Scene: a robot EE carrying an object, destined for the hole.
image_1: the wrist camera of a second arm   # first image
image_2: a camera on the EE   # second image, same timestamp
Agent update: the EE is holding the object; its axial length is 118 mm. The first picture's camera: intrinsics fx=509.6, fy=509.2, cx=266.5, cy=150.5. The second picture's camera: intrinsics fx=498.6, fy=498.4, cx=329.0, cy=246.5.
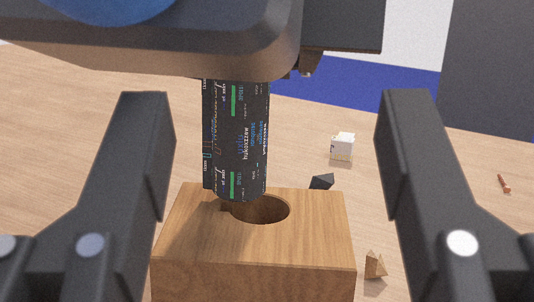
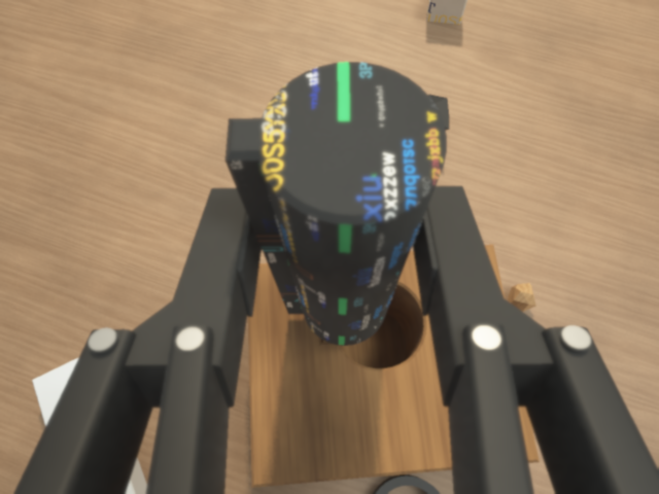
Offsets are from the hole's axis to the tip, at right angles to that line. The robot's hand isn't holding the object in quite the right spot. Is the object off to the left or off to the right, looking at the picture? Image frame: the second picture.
It's off to the left.
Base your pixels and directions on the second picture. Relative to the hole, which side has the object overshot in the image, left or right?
Left
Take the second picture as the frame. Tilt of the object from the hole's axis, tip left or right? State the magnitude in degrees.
0 degrees
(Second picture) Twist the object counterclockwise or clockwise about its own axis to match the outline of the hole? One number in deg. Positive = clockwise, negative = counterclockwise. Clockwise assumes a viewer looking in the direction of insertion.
-5
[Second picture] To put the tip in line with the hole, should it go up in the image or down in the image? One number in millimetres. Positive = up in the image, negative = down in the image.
-5
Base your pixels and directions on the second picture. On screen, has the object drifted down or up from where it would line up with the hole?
Up
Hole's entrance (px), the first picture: (259, 207)
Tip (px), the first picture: (239, 189)
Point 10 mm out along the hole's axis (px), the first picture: (260, 193)
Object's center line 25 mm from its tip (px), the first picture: (239, 152)
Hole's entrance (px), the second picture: (378, 322)
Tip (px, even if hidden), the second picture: (344, 304)
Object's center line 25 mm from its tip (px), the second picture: (345, 286)
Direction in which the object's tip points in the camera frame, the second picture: [0.02, 0.35, 0.94]
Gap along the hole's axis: 8 mm
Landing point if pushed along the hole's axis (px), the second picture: (344, 308)
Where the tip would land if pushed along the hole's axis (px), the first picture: (238, 201)
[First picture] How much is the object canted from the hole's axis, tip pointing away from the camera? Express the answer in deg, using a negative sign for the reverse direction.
0
